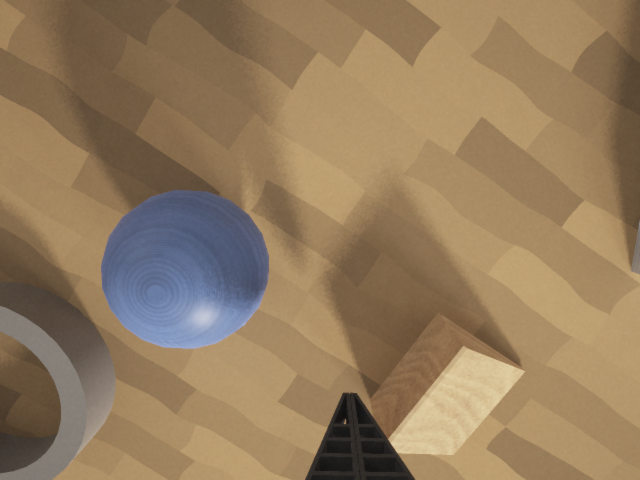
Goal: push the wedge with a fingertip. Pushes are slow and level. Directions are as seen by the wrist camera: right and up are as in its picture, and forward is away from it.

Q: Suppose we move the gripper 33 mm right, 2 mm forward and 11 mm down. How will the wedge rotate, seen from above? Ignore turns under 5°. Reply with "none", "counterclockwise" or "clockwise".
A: counterclockwise

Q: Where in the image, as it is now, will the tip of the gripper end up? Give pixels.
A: (424, 429)

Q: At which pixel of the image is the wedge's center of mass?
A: (440, 390)
